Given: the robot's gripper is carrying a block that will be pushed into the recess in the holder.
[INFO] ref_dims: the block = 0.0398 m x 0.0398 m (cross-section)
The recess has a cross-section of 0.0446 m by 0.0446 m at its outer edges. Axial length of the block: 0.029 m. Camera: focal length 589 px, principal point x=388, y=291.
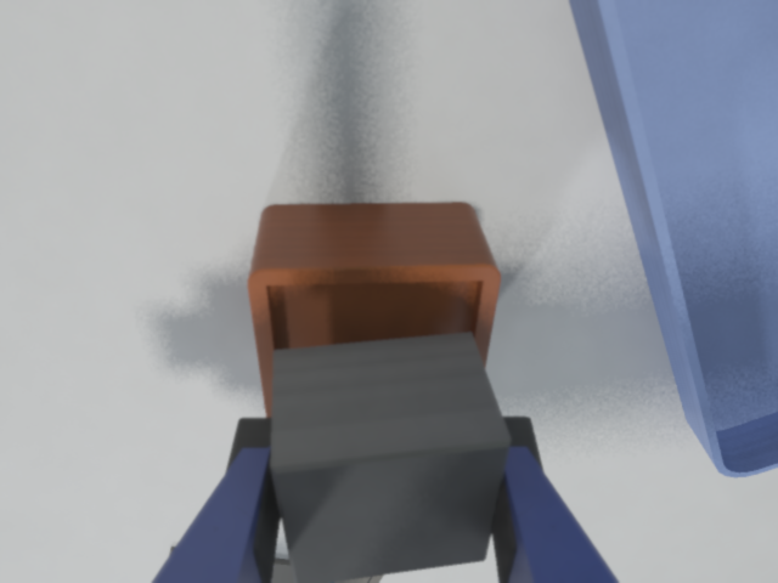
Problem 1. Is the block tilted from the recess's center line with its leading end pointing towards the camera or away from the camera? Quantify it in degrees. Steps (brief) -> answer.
If it were straight, the block would be seen about 47° from end-on
It's seen about 49° from end-on
Its tail end leans 49 - 47 = 2° away from the camera, so its leading end points towards the camera
Answer: Towards, 2 degrees
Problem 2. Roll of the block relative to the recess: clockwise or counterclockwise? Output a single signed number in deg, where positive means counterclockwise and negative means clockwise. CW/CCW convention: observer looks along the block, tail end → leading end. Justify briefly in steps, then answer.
Across its leading end, its midline runs from x=287, y=413 to x=459, y=395
Matched to the recess, that would run from x=287, y=412 to x=459, y=397
So it's rolled about 2° counterclockwise
Answer: 2
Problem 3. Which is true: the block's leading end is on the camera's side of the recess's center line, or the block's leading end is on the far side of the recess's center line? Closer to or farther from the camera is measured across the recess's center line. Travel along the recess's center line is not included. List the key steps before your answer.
Leading end at x=375, y=404, recess at x=374, y=362
Gap along the axis ≈ 8.0 mm
Pushed straight in, it lands at x=372, y=378
Its miss has a component of 15.9 px away from the camera
Scale that way ≈ 3.14 px/mm
Offset = 15.9 / 3.14 = 5.1 mm
Answer: Far side
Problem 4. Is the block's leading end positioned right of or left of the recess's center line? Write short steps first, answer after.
Leading end at x=375, y=404, recess at x=374, y=362
Gap along the axis ≈ 8.0 mm
Pushed straight in, it lands at x=372, y=378
Its miss has a component of 3.3 px left
Scale that way ≈ 4.36 px/mm
Offset = 3.3 / 4.36 = 0.8 mm
Answer: Left
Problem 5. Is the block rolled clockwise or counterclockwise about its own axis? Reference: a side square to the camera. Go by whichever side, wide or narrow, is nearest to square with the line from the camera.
Clockwise
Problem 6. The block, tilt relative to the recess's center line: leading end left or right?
Left
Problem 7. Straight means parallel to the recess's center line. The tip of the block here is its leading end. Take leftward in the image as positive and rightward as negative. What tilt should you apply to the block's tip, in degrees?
-3°
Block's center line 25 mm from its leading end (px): x=390, y=505
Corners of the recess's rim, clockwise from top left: x=266, y=285, x=483, y=280, x=461, y=424, x=283, y=431
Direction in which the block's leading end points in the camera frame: [-0.14, -0.61, 0.78]
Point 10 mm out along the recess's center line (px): x=377, y=395
